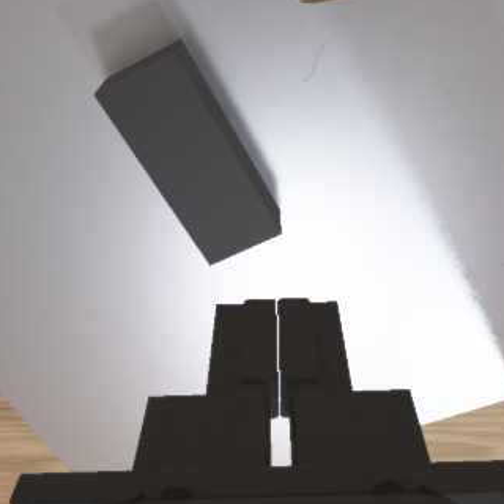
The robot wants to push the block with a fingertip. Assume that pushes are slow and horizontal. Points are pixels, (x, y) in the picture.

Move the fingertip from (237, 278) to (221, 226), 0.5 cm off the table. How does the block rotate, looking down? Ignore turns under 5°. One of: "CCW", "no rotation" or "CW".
no rotation
